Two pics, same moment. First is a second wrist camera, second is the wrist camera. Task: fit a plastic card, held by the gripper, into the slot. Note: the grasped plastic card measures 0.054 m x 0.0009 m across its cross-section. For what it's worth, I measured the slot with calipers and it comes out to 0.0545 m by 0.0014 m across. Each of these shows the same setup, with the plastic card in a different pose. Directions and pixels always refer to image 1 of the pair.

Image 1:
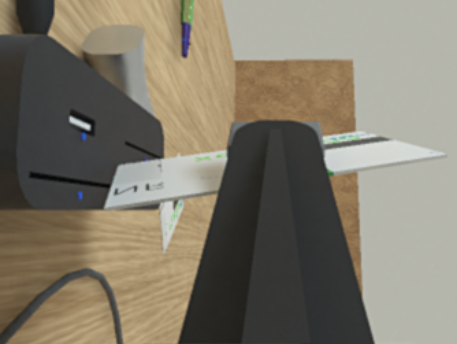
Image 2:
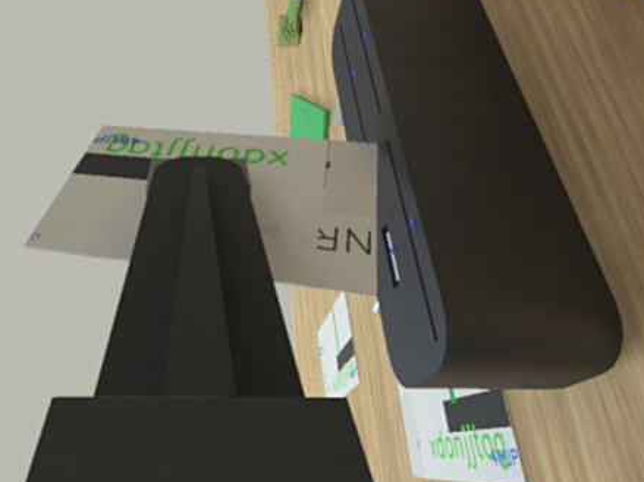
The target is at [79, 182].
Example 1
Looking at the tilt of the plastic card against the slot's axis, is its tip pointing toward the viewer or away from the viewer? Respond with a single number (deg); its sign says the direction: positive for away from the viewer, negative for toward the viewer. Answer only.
-13
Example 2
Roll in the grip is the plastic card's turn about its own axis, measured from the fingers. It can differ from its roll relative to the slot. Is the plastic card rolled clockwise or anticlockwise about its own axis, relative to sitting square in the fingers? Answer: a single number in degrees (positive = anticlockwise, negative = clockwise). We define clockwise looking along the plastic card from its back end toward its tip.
-16
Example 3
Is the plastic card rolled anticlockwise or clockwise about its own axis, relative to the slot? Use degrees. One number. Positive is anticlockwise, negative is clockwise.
16
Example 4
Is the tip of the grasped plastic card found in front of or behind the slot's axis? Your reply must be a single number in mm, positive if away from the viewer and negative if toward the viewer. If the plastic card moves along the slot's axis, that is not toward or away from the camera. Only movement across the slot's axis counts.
5.6
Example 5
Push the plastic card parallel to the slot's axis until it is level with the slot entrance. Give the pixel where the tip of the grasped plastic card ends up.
[87, 184]

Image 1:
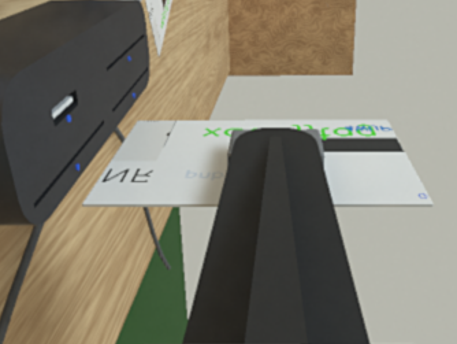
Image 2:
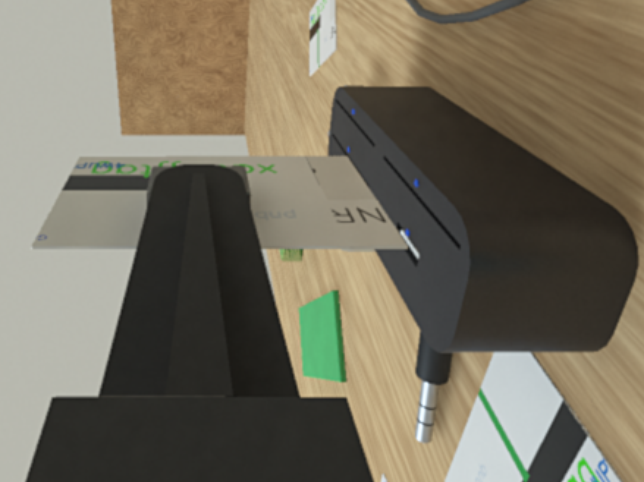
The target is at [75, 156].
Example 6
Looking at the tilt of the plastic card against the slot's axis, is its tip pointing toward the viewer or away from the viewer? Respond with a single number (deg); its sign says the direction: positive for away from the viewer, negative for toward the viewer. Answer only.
0
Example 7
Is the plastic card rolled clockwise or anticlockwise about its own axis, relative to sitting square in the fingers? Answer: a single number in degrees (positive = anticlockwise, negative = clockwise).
0
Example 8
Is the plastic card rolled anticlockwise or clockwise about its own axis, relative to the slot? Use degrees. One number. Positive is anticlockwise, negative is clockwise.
0
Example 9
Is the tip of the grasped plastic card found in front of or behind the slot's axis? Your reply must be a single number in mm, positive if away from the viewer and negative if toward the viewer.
0.0
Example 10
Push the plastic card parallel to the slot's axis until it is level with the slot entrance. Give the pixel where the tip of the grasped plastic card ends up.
[75, 156]

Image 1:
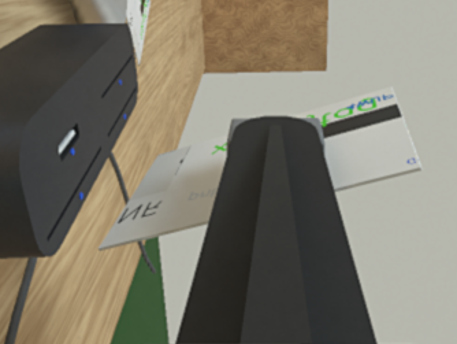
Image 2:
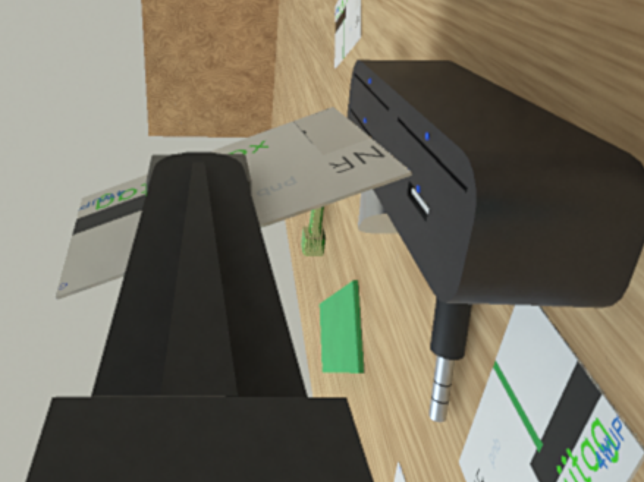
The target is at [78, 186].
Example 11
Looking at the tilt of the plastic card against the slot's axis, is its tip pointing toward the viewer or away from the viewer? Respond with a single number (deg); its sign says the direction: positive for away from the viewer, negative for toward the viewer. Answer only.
17
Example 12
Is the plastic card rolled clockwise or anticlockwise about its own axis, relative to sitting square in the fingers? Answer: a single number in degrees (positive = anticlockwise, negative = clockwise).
1
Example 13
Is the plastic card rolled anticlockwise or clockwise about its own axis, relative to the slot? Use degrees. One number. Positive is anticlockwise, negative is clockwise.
-1
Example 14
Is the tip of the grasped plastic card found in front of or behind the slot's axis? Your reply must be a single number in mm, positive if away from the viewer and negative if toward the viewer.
1.6
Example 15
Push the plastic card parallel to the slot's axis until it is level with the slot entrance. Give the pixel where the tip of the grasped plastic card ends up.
[80, 197]

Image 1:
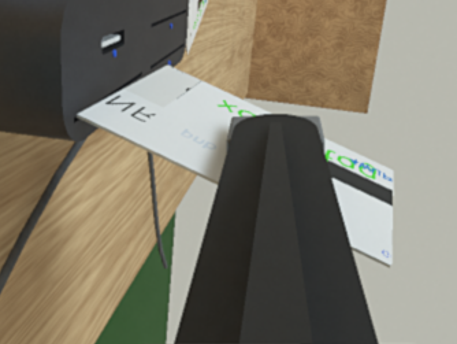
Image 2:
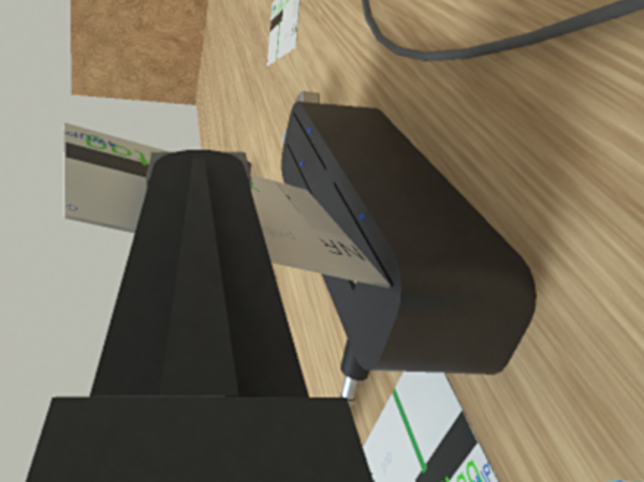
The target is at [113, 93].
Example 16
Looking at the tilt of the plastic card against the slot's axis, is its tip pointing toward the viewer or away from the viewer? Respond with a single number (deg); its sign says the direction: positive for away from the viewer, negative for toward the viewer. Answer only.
3
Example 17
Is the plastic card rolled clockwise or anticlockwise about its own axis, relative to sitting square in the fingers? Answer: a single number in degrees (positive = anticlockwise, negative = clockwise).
-3
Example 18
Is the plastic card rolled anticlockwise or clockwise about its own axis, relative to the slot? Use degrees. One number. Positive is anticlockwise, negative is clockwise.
4
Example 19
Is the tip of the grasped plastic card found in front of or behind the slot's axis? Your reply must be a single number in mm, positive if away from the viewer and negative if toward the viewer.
-0.3
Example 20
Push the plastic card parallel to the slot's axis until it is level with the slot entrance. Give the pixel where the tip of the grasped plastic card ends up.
[114, 84]

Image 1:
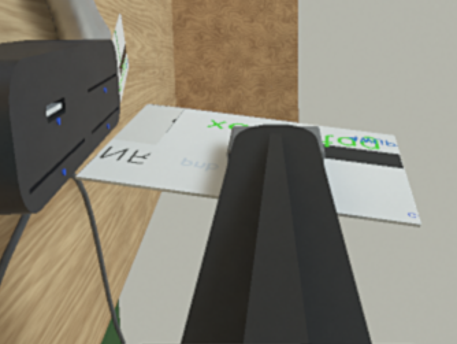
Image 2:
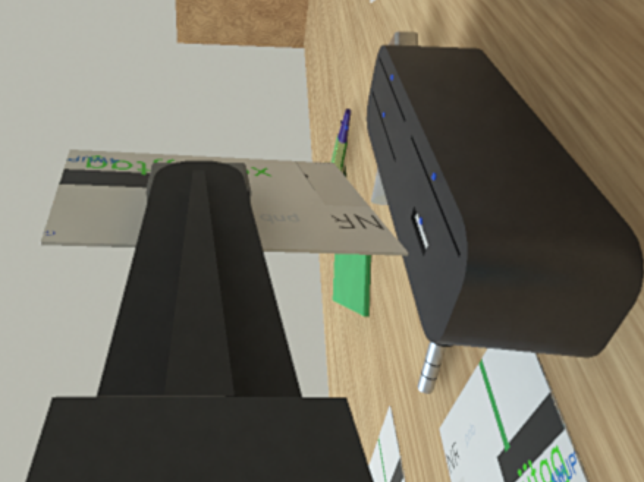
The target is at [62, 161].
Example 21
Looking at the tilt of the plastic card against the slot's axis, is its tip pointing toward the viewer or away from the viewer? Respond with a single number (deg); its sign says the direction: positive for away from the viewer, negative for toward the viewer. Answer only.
10
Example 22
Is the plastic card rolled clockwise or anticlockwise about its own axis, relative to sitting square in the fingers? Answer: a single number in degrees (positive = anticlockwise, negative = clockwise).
-1
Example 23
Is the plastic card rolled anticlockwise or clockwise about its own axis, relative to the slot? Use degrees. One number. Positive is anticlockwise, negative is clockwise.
11
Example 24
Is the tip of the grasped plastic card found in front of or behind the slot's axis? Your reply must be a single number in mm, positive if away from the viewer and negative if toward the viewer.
-1.1
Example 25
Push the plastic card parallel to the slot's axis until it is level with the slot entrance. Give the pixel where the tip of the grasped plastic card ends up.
[60, 137]
